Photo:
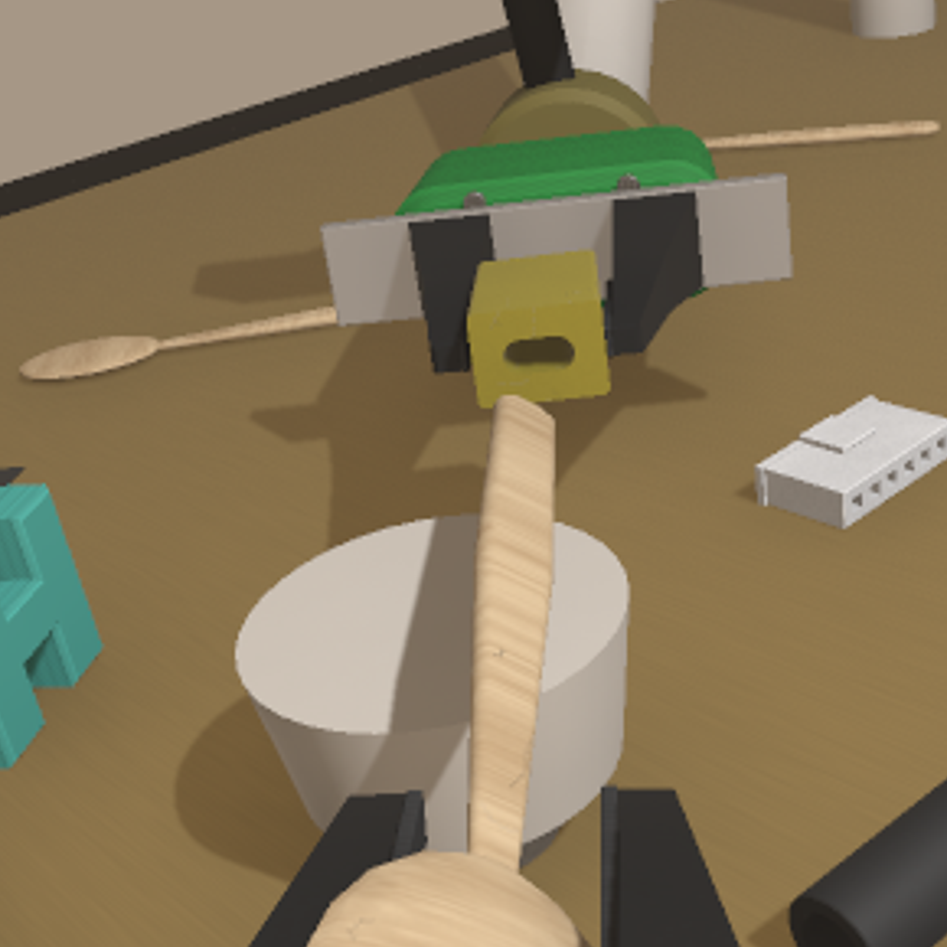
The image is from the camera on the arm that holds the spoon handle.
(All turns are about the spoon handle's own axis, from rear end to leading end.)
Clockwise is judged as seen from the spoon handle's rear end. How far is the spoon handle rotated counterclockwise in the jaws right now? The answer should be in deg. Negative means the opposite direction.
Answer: -31

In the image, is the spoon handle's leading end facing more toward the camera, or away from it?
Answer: Away

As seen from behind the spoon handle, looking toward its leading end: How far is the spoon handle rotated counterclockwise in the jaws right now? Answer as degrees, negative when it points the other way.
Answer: -31

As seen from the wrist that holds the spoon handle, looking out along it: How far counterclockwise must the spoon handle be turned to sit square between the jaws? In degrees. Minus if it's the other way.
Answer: 31
